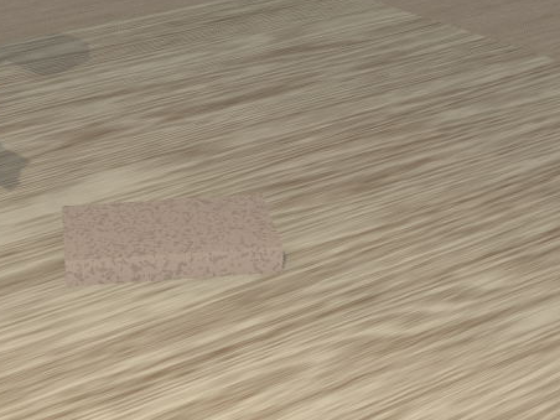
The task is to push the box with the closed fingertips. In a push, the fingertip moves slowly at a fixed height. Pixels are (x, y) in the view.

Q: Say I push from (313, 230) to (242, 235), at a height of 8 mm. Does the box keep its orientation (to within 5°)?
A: Yes
